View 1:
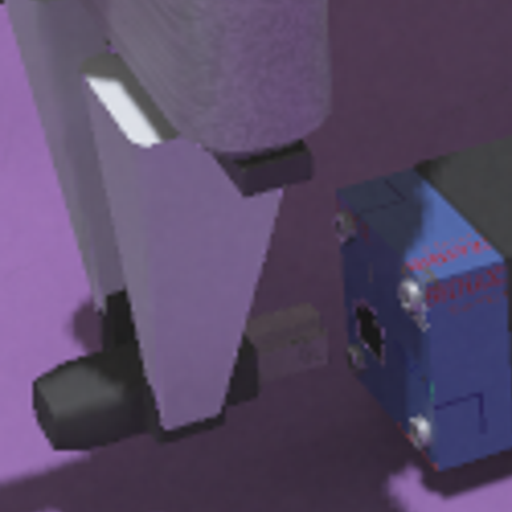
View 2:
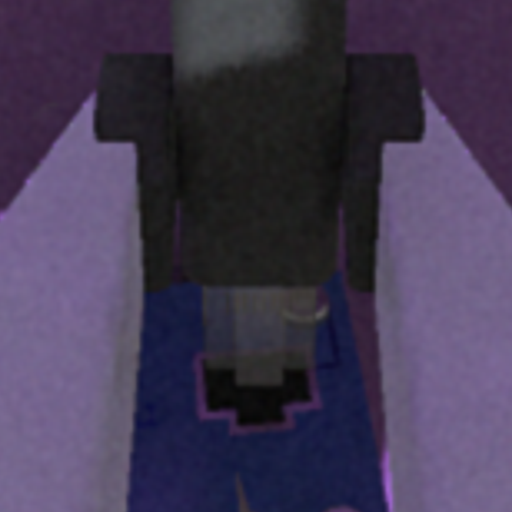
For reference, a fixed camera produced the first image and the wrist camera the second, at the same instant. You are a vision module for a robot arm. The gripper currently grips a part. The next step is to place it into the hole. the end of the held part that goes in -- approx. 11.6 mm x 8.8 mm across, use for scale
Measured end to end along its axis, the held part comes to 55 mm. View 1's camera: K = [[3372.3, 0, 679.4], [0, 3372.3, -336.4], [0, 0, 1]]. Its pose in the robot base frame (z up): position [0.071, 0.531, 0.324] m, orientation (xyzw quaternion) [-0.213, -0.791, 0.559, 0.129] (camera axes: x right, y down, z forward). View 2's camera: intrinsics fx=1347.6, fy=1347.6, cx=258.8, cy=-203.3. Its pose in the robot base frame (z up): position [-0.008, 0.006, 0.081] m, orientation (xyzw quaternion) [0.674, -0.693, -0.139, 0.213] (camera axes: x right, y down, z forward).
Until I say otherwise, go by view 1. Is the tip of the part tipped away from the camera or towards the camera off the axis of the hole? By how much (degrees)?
0.0°
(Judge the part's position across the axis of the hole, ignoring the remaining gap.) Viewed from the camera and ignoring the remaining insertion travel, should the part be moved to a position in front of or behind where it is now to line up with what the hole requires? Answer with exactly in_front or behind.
behind
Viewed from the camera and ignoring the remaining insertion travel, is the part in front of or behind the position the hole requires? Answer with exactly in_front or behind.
in_front
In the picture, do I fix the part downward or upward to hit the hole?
Fix it downward in the picture.
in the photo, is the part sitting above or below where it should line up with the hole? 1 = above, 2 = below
1
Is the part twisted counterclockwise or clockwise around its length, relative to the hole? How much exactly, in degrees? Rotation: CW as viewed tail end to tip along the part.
clockwise, 6.1°
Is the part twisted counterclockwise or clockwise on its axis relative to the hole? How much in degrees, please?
clockwise, 6.1°
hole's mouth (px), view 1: [370, 332]
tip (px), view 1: [316, 332]
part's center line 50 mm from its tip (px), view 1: [69, 408]
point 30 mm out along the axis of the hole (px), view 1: [225, 377]
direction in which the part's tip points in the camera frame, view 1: [0.88, -0.19, 0.44]
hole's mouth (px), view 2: [256, 380]
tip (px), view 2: [259, 342]
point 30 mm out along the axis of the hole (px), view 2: [255, 189]
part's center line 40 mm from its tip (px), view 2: [259, 54]
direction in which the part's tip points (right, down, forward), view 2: [0.00, 0.88, 0.48]
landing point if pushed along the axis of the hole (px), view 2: [259, 408]
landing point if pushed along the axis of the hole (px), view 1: [368, 316]
